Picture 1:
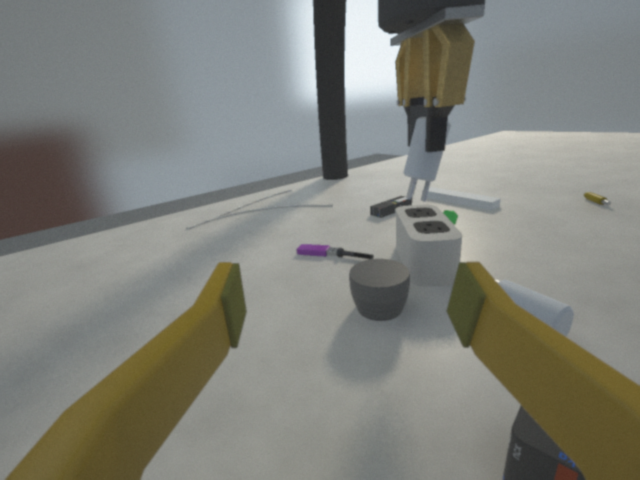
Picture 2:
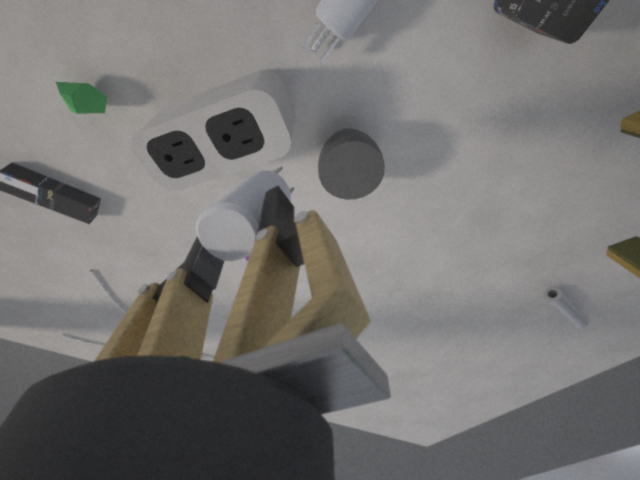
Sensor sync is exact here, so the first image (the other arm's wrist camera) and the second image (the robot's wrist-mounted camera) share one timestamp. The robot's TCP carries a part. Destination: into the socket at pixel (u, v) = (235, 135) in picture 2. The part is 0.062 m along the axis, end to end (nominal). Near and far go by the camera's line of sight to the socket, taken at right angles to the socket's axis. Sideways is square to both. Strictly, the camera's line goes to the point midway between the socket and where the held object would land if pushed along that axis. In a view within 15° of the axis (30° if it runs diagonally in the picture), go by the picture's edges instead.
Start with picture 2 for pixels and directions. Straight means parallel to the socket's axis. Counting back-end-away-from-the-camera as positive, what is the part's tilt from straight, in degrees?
-8 degrees
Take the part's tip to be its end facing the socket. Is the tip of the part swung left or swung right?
It's swung right.
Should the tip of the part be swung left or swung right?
It should be swung left.
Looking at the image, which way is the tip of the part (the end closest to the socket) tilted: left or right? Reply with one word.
right
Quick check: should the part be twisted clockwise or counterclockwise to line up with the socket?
clockwise
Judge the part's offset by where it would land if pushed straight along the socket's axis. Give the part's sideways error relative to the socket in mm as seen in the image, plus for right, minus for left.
+30.1 mm
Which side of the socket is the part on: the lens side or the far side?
the far side
